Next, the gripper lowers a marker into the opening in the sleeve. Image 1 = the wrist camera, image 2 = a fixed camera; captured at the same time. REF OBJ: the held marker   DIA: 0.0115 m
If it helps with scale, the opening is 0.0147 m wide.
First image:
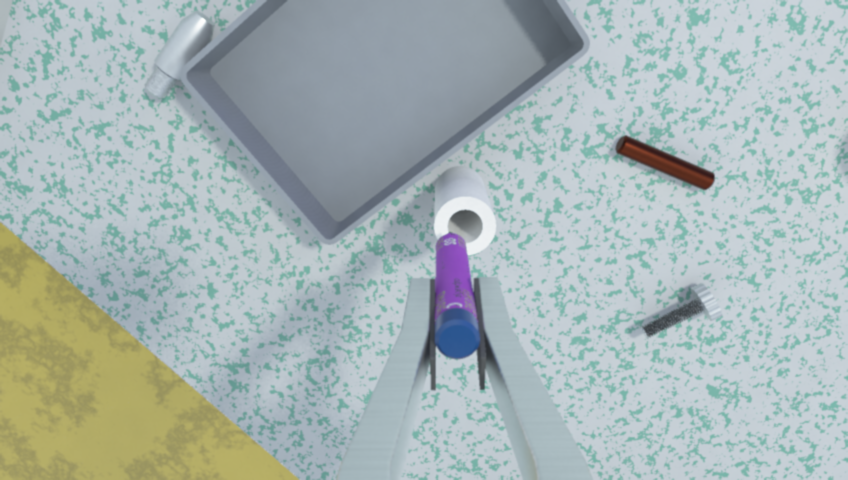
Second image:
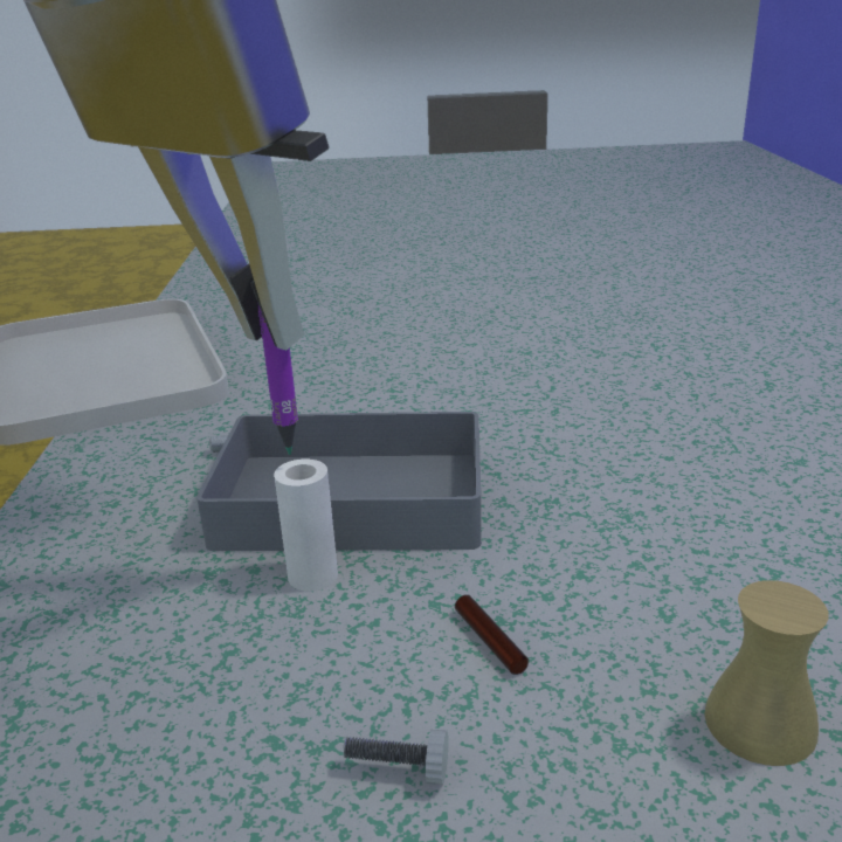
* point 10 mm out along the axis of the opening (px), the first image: (466, 234)
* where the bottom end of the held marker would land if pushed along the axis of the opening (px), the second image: (291, 468)
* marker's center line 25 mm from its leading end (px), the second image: (283, 406)
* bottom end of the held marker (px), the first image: (450, 232)
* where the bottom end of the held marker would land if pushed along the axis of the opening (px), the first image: (449, 226)
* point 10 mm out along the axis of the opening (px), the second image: (298, 453)
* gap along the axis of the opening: 7.6 mm
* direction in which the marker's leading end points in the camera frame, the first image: [0.02, -0.32, 0.95]
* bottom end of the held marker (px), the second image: (289, 454)
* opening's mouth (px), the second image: (300, 472)
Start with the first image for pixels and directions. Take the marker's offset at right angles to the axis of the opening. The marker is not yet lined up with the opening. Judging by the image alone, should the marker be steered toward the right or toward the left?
Toward the right
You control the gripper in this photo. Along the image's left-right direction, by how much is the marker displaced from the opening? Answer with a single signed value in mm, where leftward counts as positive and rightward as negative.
+6.3 mm
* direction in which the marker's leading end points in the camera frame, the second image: [0.04, 0.89, 0.46]
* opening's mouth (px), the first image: (465, 226)
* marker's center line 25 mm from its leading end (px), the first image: (451, 254)
